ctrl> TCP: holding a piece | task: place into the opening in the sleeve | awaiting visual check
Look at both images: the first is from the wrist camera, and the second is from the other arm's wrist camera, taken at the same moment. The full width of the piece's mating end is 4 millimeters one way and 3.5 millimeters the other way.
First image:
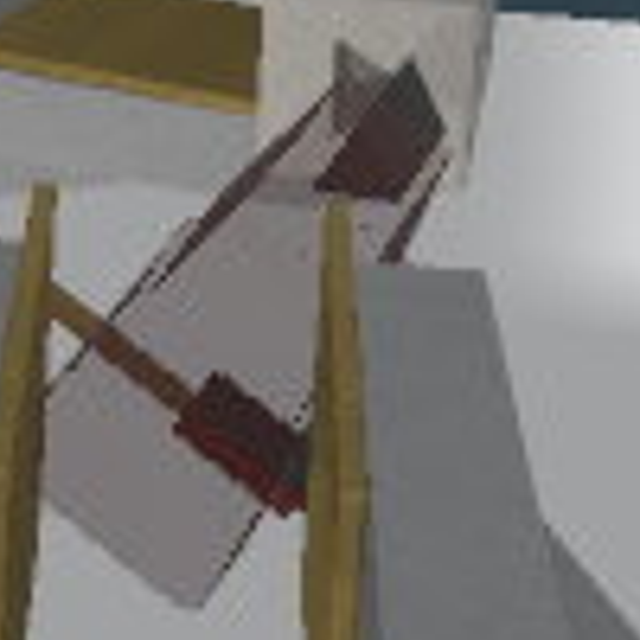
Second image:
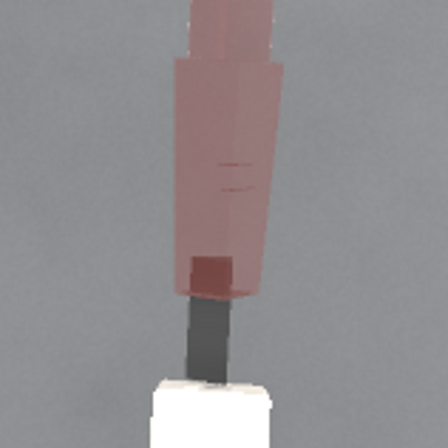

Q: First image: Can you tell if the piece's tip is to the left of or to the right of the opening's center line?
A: right
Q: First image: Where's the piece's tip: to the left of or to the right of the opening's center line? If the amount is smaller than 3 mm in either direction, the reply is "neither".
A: neither
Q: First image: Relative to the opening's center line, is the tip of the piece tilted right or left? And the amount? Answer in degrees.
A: right, 8°
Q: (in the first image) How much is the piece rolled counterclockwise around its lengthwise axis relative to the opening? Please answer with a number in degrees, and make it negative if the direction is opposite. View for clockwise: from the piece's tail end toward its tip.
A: -30
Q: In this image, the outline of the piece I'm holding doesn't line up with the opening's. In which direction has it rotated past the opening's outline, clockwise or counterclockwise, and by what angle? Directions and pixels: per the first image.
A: Clockwise, 30°.
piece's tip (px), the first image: [408, 98]
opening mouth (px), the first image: [363, 92]
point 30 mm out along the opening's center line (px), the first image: [283, 352]
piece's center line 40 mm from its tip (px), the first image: [157, 448]
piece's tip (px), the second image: [212, 380]
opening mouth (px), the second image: [212, 387]
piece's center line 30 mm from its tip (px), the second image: [231, 23]
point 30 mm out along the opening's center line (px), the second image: [235, 29]
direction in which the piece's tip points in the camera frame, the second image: [-0.05, 0.99, 0.10]
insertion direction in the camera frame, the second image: [-0.06, 1.00, -0.03]
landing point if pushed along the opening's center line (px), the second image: [212, 384]
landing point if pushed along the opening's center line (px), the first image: [408, 96]
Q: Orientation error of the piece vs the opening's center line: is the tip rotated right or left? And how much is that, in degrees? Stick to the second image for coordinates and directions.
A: 0°
